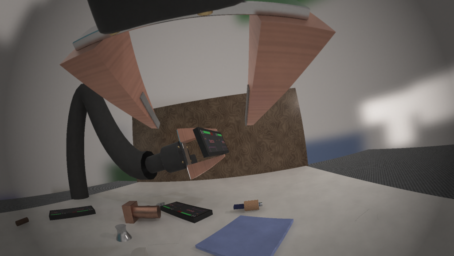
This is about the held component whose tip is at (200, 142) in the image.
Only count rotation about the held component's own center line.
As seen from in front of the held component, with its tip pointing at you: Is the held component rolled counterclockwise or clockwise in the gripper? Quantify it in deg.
6.7° counterclockwise
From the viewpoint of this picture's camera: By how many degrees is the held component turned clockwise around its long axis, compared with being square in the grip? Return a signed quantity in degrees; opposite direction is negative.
-6.7
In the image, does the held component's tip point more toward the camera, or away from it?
toward
